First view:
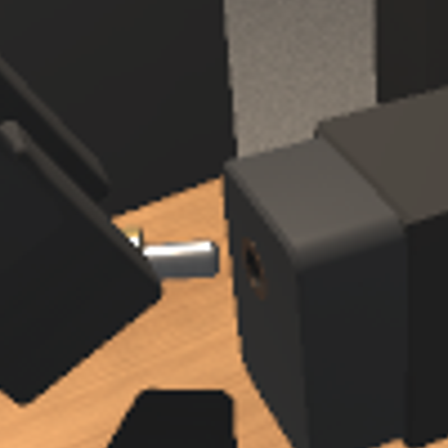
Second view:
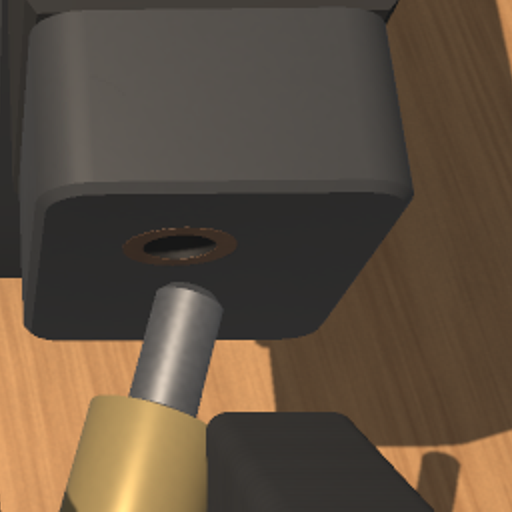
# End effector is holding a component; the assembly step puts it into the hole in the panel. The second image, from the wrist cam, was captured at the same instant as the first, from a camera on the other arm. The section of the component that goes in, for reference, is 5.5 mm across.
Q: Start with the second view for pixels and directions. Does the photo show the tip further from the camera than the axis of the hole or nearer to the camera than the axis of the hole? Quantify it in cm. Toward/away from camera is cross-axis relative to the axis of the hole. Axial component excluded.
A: 0.4 cm nearer

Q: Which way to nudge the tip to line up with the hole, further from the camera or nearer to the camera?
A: Further

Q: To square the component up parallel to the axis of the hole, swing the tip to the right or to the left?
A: Left

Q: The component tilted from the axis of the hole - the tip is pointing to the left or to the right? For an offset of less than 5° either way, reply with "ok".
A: Right

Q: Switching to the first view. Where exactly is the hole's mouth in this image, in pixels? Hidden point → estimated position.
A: (254, 268)

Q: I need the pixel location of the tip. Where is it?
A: (219, 257)

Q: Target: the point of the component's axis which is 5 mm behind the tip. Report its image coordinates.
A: (184, 260)

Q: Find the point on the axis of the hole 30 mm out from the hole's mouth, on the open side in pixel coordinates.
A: (58, 324)

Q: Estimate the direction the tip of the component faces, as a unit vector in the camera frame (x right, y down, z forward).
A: [0.99, -0.09, 0.07]

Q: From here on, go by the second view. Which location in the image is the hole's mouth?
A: (179, 246)

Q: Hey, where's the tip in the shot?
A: (192, 292)

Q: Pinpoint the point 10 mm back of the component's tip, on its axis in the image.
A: (161, 410)

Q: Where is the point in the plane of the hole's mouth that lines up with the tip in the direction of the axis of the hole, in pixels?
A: (186, 231)

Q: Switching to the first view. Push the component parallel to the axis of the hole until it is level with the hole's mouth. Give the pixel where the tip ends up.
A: (252, 247)

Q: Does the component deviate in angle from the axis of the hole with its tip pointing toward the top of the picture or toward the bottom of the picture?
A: Down

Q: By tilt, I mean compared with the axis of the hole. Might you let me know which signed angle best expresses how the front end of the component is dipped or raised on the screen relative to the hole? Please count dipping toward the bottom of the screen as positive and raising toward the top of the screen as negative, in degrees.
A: +11°
